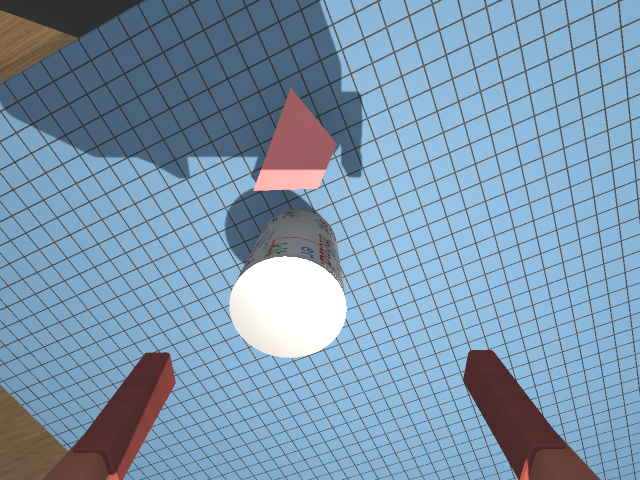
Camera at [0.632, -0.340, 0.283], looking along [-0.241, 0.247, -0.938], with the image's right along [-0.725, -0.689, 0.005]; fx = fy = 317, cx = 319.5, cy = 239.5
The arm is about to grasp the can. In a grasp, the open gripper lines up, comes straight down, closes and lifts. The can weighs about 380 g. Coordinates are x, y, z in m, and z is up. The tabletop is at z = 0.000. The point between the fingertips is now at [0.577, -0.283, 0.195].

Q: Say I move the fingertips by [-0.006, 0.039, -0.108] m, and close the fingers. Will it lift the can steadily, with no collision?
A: Yes.
